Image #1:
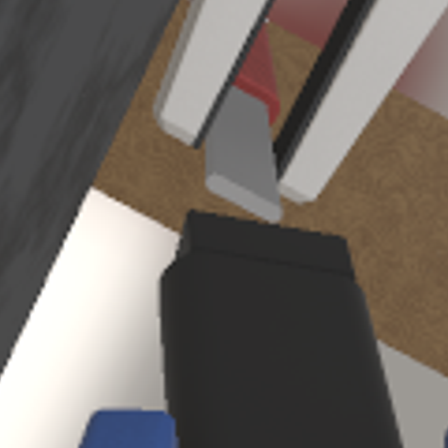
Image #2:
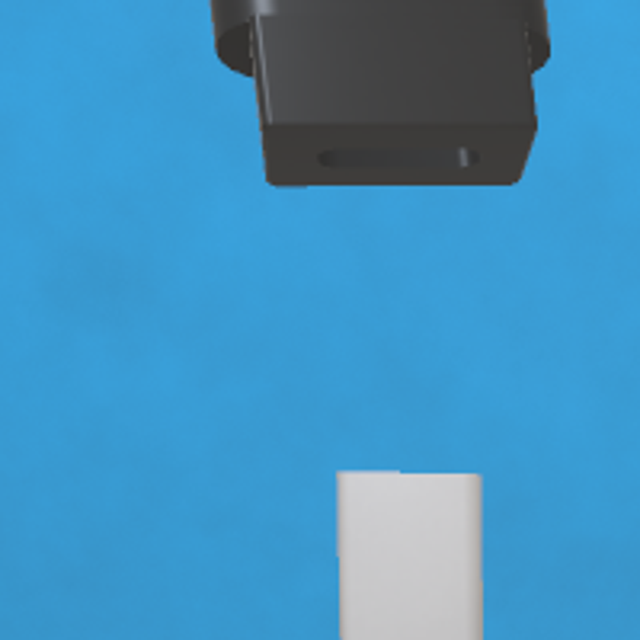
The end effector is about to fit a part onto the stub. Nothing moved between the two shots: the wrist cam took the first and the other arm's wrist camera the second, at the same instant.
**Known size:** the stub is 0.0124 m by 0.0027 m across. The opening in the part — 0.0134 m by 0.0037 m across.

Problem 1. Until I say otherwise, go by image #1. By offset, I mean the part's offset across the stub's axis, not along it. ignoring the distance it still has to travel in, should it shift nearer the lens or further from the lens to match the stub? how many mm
further from the lens, 1 mm
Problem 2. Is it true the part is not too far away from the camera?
Yes
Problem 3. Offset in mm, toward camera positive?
1 mm
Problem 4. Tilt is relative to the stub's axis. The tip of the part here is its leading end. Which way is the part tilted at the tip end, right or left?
Left
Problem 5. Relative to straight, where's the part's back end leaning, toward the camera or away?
It's leaning away from the camera.
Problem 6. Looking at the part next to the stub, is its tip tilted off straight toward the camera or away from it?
Its tip is tilted off toward the camera.
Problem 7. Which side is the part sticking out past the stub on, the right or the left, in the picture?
right
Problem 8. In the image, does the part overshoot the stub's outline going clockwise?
No.
